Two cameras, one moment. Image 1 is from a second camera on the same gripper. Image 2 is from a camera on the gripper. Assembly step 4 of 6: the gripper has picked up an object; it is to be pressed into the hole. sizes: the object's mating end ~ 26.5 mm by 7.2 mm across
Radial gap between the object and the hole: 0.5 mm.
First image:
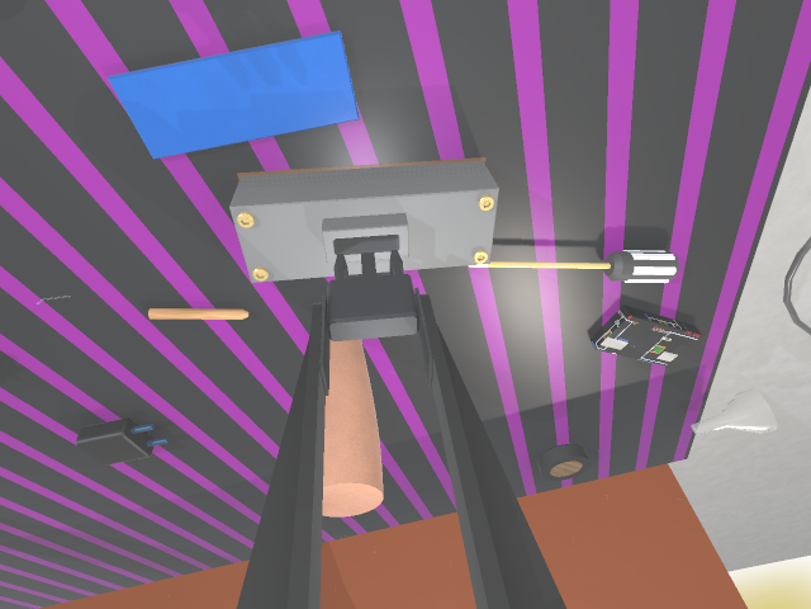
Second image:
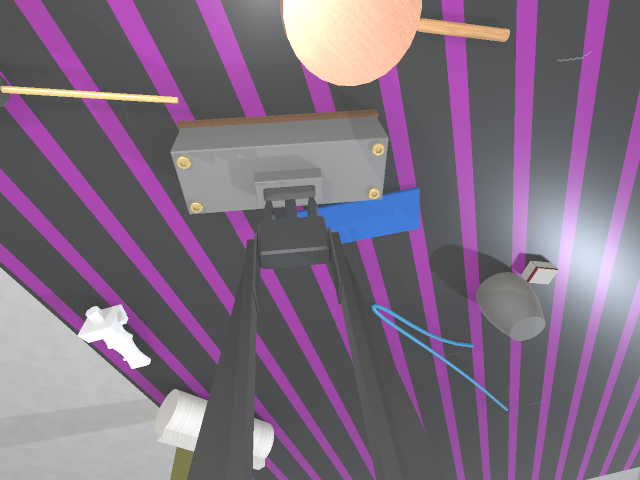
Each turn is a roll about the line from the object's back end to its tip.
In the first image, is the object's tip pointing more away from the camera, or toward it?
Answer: Away
